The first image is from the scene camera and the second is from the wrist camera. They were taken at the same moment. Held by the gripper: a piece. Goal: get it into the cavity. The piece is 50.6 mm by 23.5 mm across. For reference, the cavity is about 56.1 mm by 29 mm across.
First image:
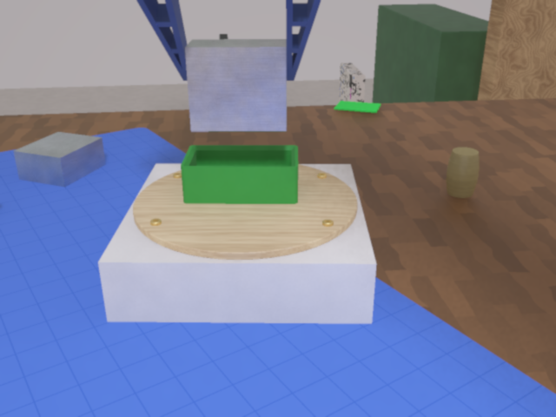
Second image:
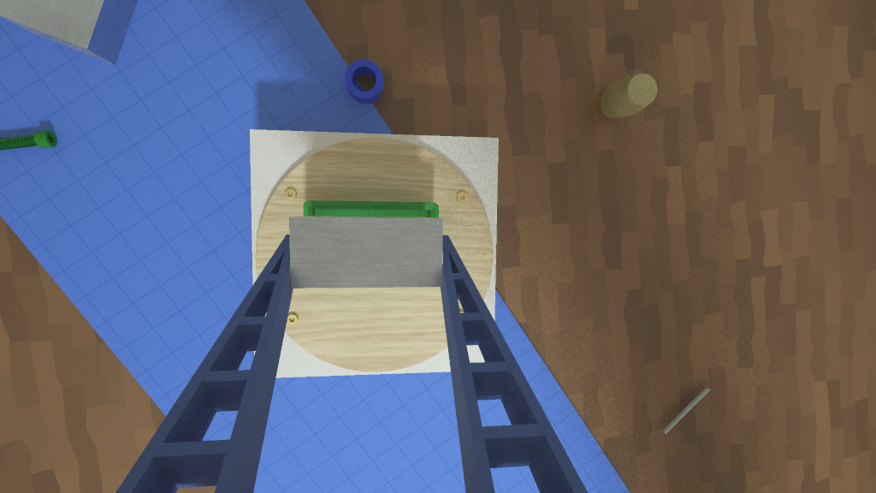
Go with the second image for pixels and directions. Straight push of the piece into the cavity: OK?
Yes. It's lined up and straight, so guide it straight in.
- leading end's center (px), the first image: [240, 124]
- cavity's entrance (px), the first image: [241, 155]
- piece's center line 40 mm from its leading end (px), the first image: [237, 50]
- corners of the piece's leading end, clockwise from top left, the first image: [197, 118], [286, 118], [286, 131], [191, 131]
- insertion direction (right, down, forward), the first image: [0.01, 0.91, 0.42]
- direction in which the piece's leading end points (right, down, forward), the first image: [0.01, 0.91, 0.43]
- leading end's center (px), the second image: [371, 243]
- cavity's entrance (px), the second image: [372, 239]
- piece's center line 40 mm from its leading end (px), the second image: [368, 251]
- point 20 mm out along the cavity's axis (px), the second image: [371, 242]
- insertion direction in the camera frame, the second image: [-0.13, -0.07, 0.99]
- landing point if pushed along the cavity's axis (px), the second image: [372, 241]
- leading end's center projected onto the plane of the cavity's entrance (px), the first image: [241, 156]
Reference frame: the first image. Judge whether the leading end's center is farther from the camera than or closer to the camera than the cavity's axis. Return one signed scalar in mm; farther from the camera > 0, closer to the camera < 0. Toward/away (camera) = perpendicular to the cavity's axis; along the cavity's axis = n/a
-0.7
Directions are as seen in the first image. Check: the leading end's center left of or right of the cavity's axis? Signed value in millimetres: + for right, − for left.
-0.1
